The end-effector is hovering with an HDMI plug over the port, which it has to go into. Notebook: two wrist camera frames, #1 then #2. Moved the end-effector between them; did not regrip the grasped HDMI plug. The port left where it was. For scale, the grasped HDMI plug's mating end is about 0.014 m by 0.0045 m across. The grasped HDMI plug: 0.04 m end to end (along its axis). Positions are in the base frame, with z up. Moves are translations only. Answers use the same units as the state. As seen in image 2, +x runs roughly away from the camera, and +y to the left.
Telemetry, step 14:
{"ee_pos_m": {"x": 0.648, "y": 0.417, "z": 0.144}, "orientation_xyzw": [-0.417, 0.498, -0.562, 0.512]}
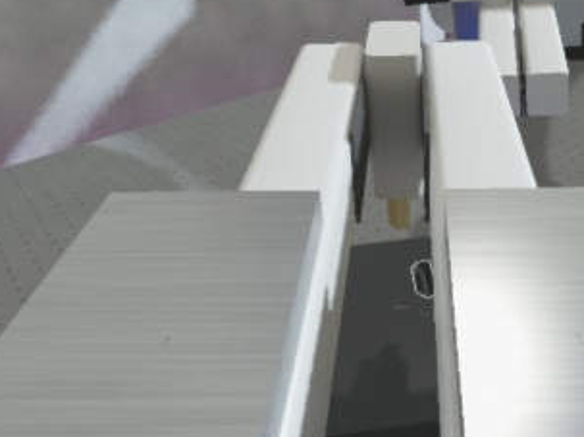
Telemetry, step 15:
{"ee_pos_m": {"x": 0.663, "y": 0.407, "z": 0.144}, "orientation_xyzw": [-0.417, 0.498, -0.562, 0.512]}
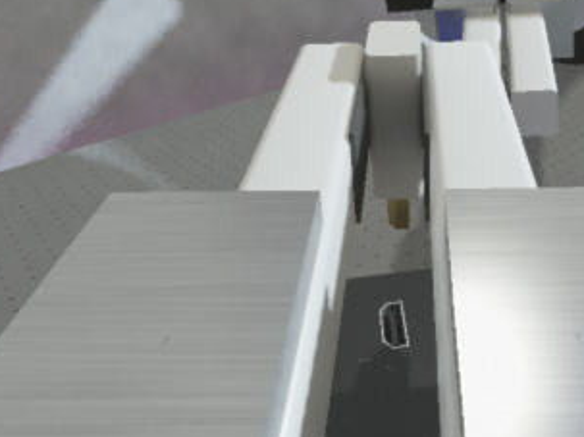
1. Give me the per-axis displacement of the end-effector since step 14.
{"x": 0.015, "y": -0.010, "z": 0.000}
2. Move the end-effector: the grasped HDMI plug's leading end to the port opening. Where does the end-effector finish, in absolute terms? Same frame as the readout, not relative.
{"x": 0.663, "y": 0.410, "z": 0.114}
